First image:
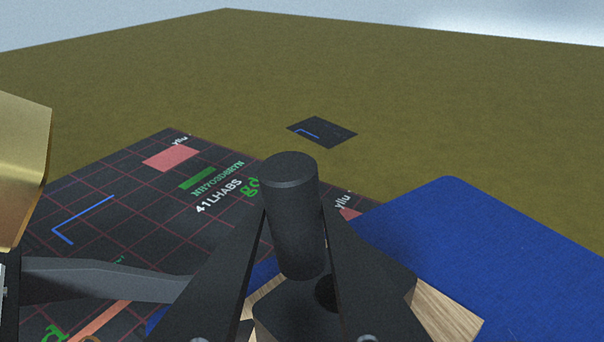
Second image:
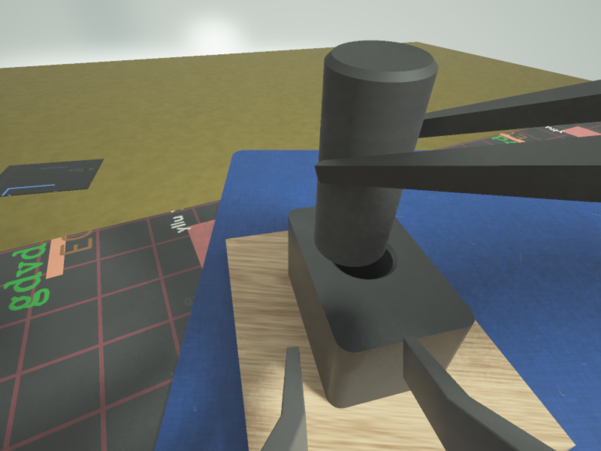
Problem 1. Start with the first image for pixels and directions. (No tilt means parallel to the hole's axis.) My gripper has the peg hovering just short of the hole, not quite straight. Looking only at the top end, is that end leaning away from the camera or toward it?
Toward the camera.
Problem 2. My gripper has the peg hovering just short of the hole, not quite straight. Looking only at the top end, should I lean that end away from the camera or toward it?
Away from the camera.
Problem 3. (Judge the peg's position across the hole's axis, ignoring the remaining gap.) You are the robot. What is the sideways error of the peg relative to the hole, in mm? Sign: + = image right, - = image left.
-23 mm
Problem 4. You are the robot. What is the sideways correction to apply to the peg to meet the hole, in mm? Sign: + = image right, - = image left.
+23 mm
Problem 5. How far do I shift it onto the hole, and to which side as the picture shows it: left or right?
23 mm to the right
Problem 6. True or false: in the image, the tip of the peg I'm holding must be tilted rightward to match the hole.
False
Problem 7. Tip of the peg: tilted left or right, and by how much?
Right by 6°
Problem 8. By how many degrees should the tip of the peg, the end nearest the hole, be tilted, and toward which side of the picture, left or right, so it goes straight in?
6° to the left
